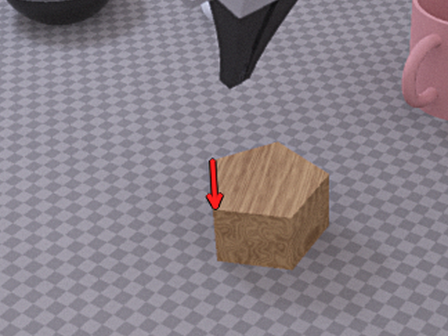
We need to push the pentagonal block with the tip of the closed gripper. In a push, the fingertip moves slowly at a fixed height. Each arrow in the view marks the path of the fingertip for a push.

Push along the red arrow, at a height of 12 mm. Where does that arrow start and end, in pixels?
From (212, 160) to (215, 206)

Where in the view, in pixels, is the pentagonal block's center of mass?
(265, 205)

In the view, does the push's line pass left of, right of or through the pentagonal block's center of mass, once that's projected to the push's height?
Left of it

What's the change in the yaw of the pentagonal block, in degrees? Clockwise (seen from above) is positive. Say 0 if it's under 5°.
-29
